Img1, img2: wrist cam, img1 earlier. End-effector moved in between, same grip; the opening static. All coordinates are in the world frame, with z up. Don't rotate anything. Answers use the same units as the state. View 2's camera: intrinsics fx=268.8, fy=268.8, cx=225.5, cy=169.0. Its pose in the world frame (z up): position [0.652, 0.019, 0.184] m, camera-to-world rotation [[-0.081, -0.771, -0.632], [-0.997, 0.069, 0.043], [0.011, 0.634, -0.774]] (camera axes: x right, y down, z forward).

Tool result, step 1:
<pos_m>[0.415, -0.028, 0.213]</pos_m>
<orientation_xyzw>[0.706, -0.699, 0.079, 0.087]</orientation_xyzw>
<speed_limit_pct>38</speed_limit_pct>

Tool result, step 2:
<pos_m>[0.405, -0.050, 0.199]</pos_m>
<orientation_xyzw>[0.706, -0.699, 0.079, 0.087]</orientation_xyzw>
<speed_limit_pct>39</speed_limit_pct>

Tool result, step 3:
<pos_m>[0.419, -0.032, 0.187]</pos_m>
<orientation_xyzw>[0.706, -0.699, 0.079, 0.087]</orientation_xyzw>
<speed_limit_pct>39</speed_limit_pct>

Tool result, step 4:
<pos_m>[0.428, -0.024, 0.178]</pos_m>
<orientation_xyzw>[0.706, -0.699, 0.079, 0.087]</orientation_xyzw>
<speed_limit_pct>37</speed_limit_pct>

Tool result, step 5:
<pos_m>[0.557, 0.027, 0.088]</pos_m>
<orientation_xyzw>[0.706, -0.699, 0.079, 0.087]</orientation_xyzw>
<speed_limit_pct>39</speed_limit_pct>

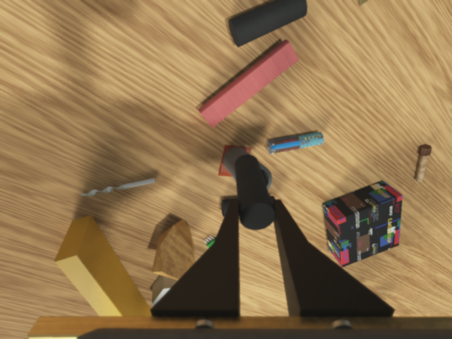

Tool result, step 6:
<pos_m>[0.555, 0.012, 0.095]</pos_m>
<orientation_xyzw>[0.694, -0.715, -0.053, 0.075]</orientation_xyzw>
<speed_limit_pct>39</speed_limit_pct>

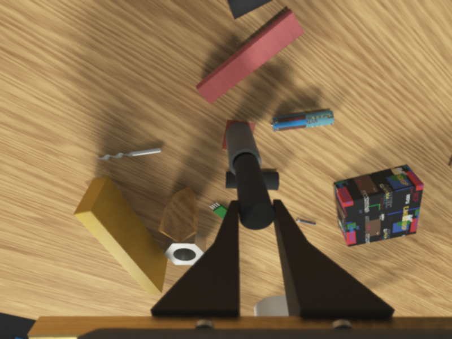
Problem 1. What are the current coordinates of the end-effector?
[0.555, 0.012, 0.095]
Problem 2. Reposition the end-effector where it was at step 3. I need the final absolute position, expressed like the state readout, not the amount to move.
[0.419, -0.032, 0.187]
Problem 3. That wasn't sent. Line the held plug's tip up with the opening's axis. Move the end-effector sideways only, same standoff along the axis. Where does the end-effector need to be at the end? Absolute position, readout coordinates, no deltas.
[0.551, 0.012, 0.096]
